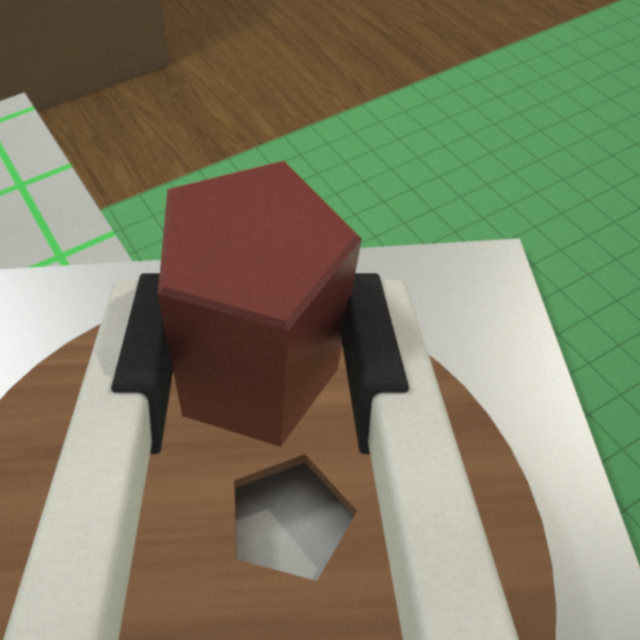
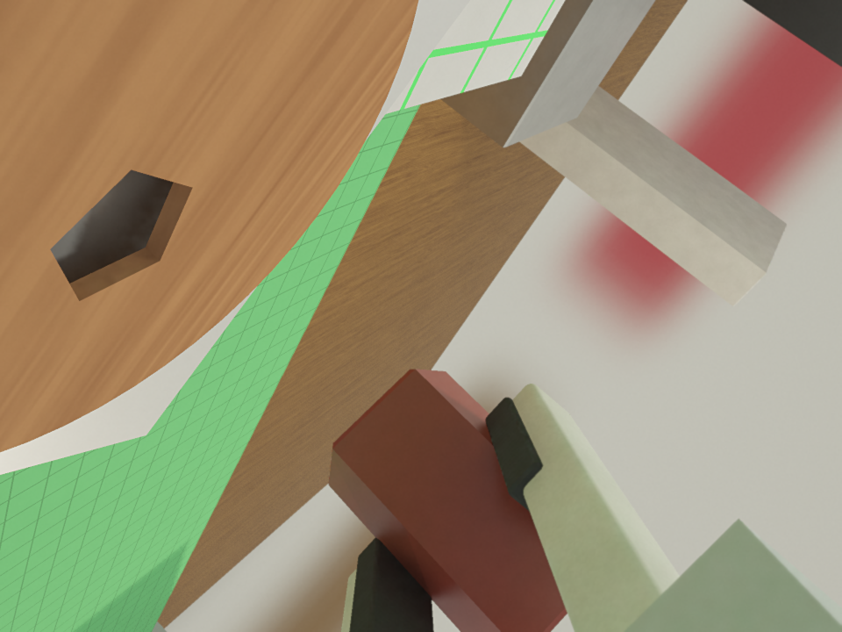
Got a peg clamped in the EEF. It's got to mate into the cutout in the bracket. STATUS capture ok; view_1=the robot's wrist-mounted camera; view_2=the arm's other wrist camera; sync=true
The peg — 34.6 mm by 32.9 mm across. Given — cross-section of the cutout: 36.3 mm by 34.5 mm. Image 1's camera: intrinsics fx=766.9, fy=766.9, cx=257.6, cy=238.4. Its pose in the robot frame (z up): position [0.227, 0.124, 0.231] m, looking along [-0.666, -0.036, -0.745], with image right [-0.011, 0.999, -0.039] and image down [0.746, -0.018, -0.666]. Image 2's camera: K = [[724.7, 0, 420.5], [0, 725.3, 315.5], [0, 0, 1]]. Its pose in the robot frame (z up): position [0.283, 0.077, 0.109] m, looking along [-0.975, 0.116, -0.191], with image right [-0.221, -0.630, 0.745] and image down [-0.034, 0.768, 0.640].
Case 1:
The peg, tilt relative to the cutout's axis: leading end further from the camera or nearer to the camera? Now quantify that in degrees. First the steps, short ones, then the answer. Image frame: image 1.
If it were straight, the peg would be seen about 32° from end-on
It's seen about 26° from end-on
Its rear end leans 32 - 26 = 6° nearer to the camera, so its leading end points further from the camera
Answer: Further, 6 degrees

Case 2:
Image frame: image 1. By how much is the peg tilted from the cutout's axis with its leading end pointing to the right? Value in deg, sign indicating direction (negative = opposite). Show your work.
Leading end at [253, 371]
30 mm back along its center line: [252, 298]
If it were straight, that would be at [246, 285]
The difference has a component of 5.6 px to the right
At about 5.36 px/mm, that's 5.6 / 5.36 = 1.0 mm
Its rear end leans asin(1.0 / 30) = 2° that way, so its leading end points to the left
Answer: -2

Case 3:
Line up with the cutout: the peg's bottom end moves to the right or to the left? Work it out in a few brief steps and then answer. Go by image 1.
Leading end at [253, 371], cutout at [289, 515]
Gap along the axis ≈ 70.0 mm
Pushed straight in, it lands at [263, 503]
Its miss has a component of 25.1 px to the left
Scale that way ≈ 3.53 px/mm
Offset = 25.1 / 3.53 = 7.1 mm
Answer: Right

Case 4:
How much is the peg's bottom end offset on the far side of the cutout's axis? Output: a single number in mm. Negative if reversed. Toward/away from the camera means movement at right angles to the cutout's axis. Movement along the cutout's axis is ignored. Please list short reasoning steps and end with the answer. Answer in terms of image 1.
Image 1: leading end at [253, 371], cutout at [289, 515]
Image 2: leading end at [381, 419], cutout at [125, 234]
Let g be the gap along the axis, d the offset away from image 1's camera, and s the offset to the right in image 1
s ≈ -7.1 mm
In image 1 it looks 29.4 mm out along the axis: 0.37 g + 0.93 d + 0.04 s = 29.4
In image 2 it looks 60.2 mm out along the axis: 0.85 g + 0.49 d + 0.18 s = 60.2
Solving: g = 70.0 mm, d = 4.1 mm
Answer: 4.1

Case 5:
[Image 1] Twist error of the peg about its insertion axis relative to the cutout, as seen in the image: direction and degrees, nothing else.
clockwise 3°

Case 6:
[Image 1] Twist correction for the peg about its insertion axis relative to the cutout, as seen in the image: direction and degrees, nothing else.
counterclockwise 3°
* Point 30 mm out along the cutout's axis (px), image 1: [288, 467]
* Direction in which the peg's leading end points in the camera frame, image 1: [0.00, 0.59, 0.81]
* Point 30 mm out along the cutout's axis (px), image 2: [218, 321]
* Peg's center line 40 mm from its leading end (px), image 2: [523, 566]
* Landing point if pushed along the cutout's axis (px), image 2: [153, 211]
